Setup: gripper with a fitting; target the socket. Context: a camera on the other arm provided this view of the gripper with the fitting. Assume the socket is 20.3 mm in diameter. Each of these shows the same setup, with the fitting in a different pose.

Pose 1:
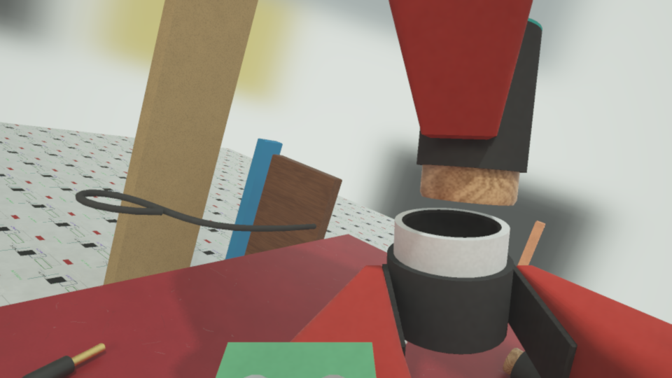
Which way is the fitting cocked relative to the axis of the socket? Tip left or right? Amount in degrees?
1.6 degrees left
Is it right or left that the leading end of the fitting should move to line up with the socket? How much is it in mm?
3 mm left
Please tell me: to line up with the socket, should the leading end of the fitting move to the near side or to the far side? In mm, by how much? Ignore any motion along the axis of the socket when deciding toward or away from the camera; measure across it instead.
2 mm to the far side
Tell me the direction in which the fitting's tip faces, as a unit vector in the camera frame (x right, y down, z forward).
[-0.08, 1.00, 0.06]
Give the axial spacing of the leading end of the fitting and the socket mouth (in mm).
6

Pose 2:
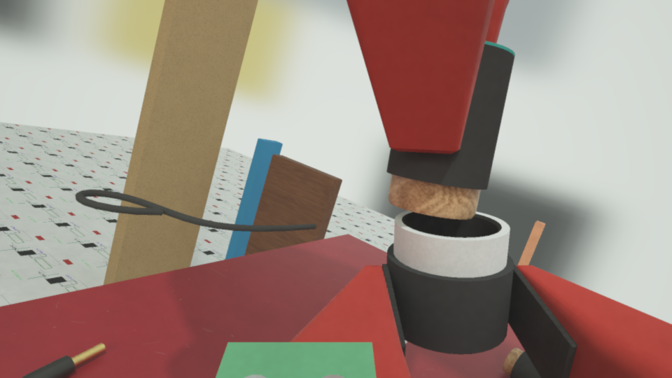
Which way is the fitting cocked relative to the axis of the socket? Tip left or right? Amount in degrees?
7.2 degrees left
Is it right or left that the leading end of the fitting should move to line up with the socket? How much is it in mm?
5 mm right
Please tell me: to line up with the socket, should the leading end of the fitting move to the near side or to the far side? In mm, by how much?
1 mm to the near side
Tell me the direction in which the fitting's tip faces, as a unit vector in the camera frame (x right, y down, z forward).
[-0.15, 0.98, 0.14]
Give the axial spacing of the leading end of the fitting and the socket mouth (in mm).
3

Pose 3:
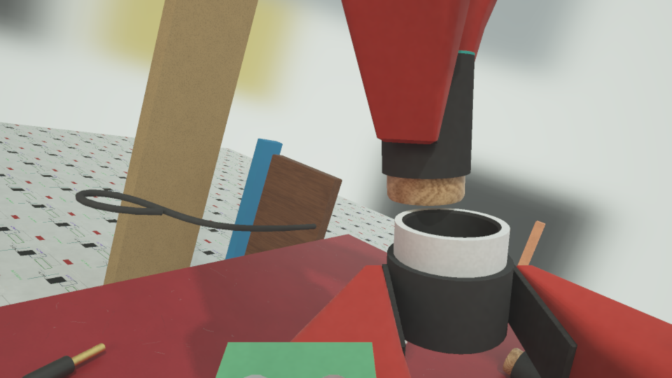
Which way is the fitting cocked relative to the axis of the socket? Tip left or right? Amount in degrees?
2.1 degrees right
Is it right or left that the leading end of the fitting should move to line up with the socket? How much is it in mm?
6 mm right
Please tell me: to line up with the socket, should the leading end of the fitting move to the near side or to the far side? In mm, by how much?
14 mm to the near side
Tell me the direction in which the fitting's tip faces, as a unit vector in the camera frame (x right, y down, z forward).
[0.03, 0.98, 0.20]
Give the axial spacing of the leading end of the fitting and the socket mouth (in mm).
2

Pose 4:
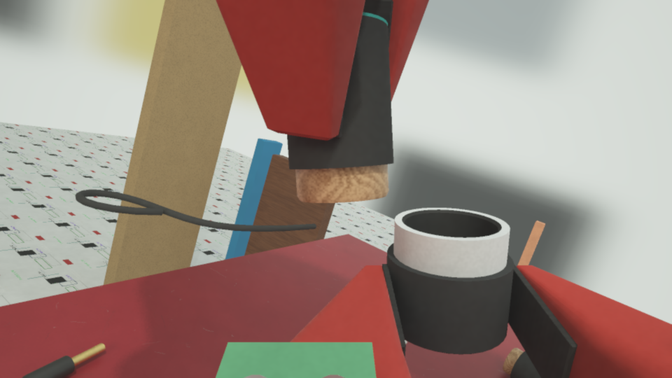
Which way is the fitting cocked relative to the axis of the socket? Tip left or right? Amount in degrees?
4.5 degrees right
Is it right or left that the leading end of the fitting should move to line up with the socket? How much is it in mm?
24 mm right
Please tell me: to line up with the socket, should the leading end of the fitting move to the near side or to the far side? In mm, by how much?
6 mm to the far side
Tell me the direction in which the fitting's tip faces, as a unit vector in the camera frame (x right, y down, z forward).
[0.06, 0.99, 0.09]
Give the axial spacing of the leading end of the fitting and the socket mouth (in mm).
6

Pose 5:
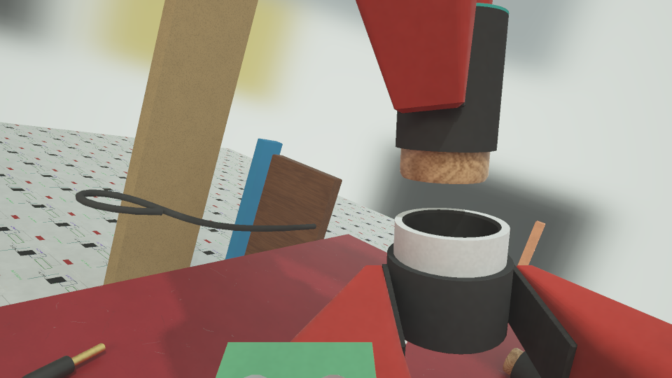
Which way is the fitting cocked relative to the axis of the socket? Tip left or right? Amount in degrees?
0.3 degrees left
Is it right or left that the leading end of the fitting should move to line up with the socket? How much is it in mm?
2 mm right
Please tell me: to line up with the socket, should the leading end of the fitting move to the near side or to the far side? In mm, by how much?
4 mm to the near side
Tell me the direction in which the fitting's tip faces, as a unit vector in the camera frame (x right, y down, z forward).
[-0.02, 0.98, 0.18]
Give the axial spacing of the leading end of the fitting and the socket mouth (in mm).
9

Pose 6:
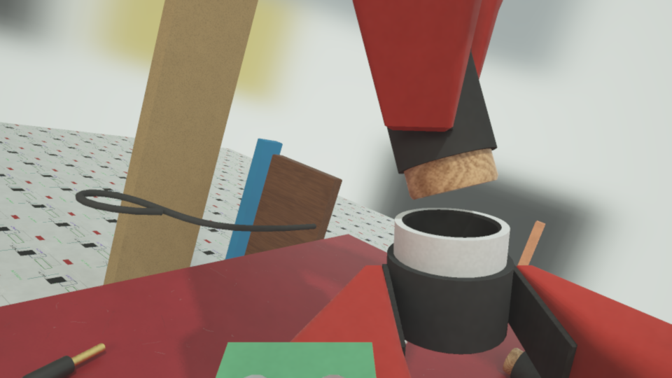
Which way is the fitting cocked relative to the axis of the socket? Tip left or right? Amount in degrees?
17.7 degrees right
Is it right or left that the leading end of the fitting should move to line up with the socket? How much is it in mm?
0 mm
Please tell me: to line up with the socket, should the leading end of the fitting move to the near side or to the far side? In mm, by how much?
2 mm to the near side
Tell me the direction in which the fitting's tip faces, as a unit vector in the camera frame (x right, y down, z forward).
[0.23, 0.97, -0.08]
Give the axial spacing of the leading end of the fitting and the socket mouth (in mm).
7

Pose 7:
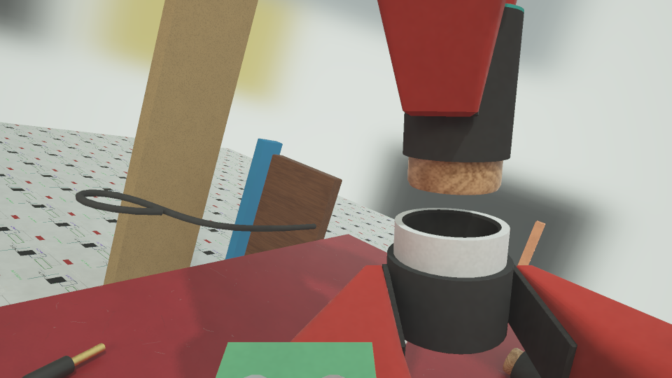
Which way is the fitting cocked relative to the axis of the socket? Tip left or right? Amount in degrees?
0.0 degrees
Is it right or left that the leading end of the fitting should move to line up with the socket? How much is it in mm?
0 mm
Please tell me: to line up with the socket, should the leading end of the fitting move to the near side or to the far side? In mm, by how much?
0 mm
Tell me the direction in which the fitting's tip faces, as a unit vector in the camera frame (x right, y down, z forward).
[0.00, 0.98, 0.21]
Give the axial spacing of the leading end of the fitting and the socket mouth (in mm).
8

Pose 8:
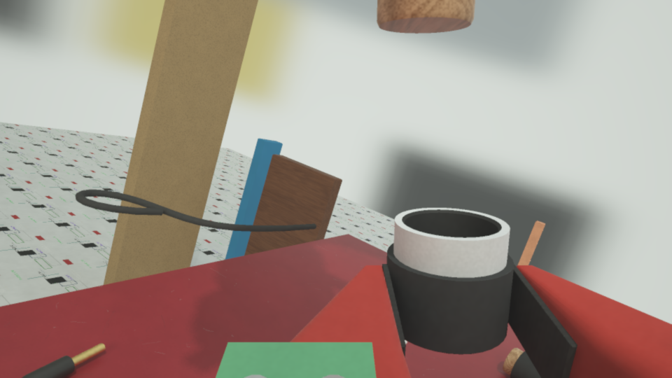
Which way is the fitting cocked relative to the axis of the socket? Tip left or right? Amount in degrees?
0.3 degrees left
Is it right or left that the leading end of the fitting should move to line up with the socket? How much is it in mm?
8 mm right
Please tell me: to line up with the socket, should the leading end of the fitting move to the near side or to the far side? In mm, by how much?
1 mm to the near side
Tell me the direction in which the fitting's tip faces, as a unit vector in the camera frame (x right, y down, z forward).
[-0.01, 0.98, 0.21]
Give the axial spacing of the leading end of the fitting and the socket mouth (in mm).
42
